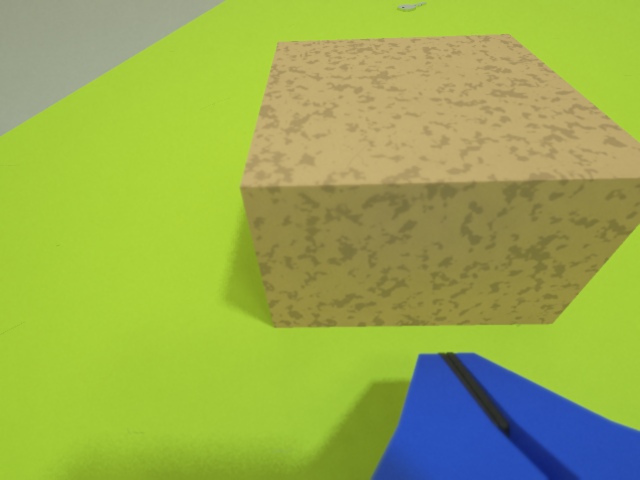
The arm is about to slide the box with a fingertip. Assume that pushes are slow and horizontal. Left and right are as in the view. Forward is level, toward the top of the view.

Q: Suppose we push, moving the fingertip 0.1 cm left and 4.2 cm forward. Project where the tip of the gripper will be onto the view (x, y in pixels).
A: [410, 244]

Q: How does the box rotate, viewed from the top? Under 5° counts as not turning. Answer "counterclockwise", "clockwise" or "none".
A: none

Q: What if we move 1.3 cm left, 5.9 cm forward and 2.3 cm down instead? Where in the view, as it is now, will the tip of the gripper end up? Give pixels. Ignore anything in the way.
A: [368, 254]
